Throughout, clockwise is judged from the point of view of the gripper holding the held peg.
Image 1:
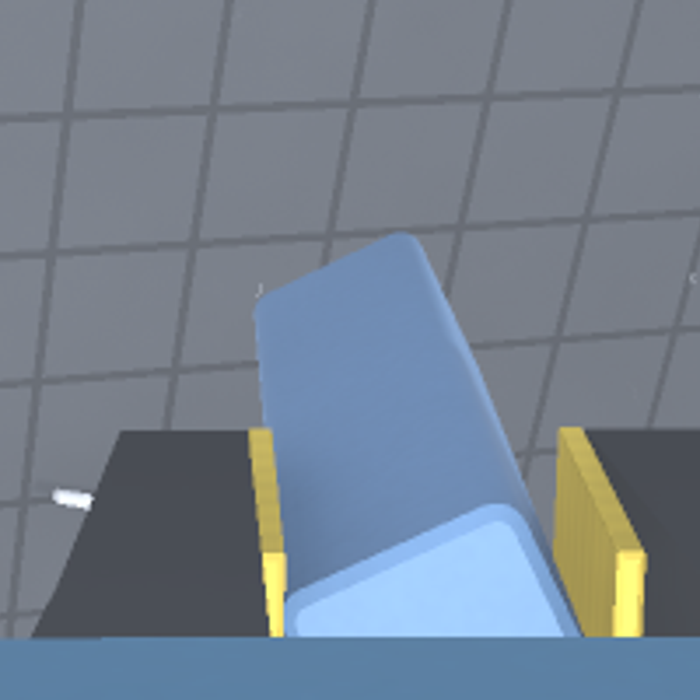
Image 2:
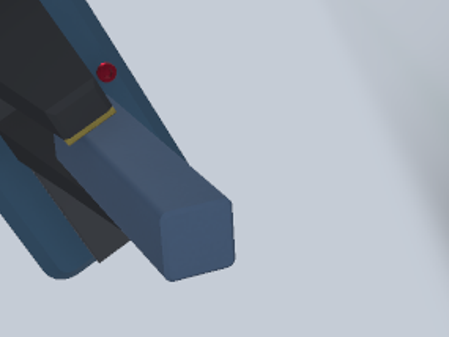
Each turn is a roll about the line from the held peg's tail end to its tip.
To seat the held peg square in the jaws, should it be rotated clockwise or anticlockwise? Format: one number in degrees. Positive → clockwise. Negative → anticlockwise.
26
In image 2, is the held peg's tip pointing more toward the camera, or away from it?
Toward
